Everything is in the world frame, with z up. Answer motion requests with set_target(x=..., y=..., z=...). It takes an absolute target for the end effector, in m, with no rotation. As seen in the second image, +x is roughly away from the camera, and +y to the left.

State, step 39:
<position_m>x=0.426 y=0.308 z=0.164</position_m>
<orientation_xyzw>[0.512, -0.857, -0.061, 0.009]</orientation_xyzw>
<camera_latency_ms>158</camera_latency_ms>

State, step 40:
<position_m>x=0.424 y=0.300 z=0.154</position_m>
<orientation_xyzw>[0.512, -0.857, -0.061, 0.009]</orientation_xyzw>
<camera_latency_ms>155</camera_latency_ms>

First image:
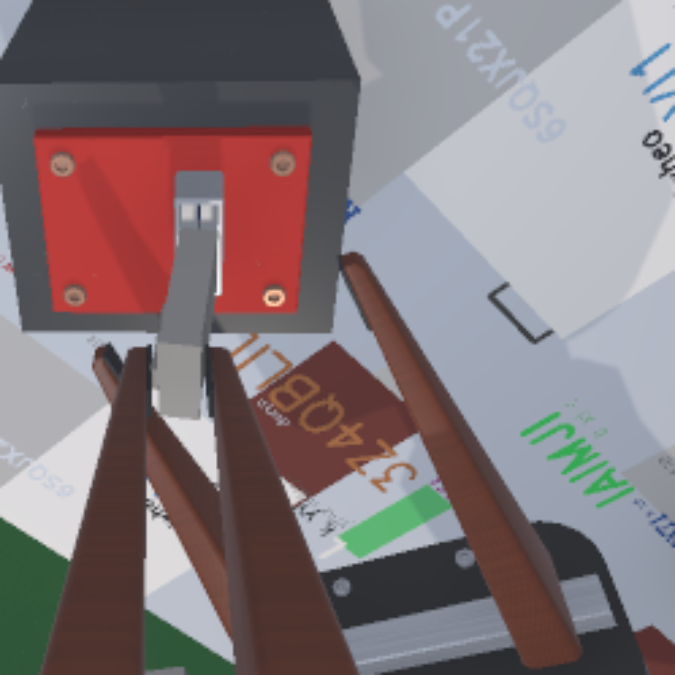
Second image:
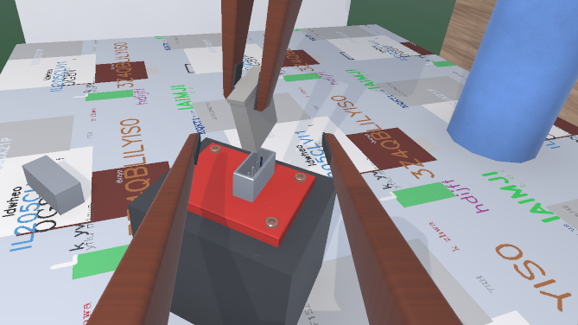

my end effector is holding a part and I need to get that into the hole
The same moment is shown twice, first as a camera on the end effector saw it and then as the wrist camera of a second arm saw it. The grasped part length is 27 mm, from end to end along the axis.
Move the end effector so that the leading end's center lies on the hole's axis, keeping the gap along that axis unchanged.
set_target(x=0.421, y=0.301, z=0.154)
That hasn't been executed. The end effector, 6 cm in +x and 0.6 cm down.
set_target(x=0.484, y=0.300, z=0.148)
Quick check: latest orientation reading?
[0.512, -0.857, -0.061, 0.009]
